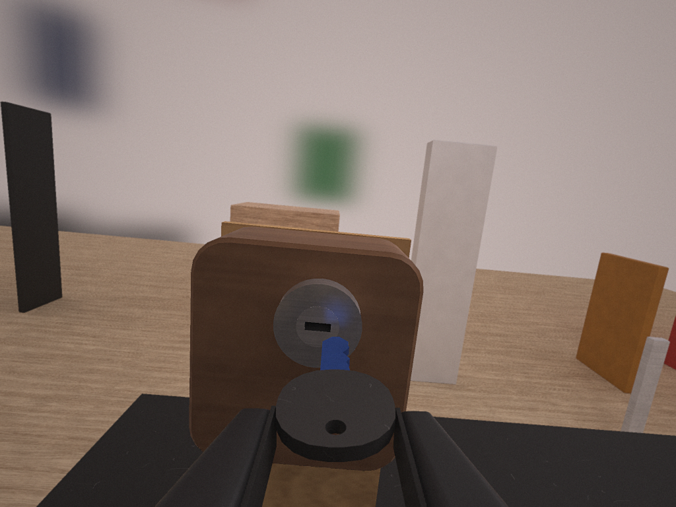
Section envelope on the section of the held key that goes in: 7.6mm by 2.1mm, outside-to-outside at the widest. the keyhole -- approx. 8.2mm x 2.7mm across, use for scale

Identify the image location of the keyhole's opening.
(317, 326)
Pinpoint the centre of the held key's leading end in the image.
(335, 340)
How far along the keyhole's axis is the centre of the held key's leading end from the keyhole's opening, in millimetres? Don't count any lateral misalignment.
6 mm
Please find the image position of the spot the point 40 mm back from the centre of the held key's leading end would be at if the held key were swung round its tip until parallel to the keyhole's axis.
(333, 435)
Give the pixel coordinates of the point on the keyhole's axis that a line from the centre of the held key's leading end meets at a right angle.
(316, 335)
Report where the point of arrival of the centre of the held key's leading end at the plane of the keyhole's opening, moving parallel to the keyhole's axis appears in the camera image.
(335, 331)
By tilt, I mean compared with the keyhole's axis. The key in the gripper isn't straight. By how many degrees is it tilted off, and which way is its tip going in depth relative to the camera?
2°, tip toward the camera
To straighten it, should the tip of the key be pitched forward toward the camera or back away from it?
The tip should be pitched back away from the camera.
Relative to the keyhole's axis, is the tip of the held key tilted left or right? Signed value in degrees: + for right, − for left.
-1
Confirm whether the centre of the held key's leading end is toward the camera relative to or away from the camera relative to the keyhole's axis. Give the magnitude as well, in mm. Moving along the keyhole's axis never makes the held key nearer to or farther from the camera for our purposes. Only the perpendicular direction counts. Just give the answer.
away, 1 mm
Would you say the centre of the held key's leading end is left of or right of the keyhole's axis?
right
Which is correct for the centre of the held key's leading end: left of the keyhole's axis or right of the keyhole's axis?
right
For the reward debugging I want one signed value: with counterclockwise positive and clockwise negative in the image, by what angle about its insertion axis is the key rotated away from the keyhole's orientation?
4°
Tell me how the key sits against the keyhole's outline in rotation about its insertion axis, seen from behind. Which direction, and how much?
Counterclockwise, 4 degrees
